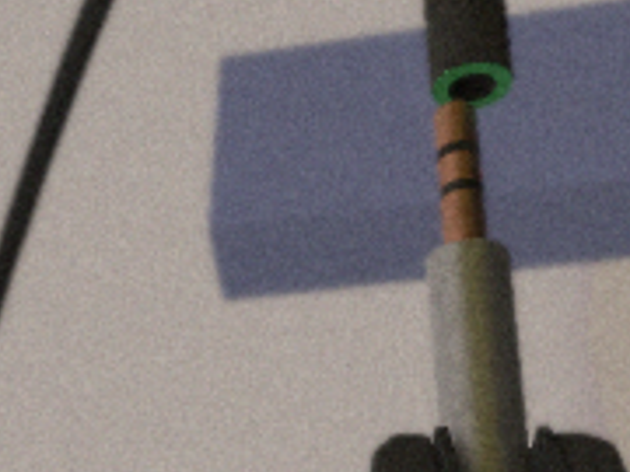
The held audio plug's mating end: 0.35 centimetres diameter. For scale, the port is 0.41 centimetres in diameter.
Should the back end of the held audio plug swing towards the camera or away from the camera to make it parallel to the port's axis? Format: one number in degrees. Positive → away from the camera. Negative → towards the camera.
0

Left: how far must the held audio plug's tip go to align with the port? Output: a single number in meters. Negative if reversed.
-0.0015

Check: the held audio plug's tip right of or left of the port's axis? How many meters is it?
left, 0.0015 m

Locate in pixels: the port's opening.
(471, 87)

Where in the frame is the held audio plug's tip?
(454, 108)

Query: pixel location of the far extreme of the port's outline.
(472, 101)

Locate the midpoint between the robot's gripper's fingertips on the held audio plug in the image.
(486, 450)

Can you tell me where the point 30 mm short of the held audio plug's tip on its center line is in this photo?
(483, 445)

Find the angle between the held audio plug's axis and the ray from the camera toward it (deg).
57°

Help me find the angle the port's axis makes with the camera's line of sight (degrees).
56°

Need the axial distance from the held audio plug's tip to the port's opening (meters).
0.0018 m

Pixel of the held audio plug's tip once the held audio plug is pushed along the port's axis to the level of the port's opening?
(453, 90)
